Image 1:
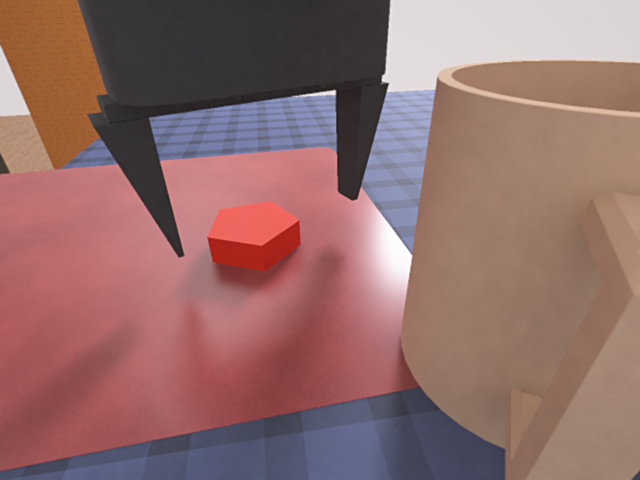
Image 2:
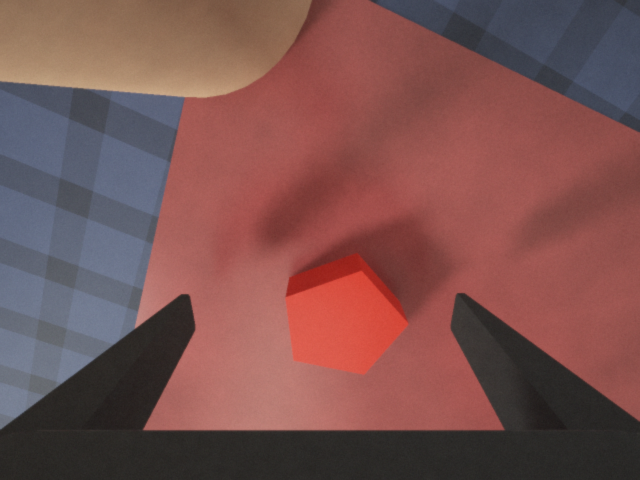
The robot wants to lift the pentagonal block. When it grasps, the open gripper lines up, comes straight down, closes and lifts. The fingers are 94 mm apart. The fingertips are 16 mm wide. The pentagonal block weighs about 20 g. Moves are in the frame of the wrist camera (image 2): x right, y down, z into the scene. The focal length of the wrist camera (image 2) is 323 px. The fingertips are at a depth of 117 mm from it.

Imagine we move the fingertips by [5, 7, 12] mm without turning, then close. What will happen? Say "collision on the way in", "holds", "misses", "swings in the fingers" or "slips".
holds
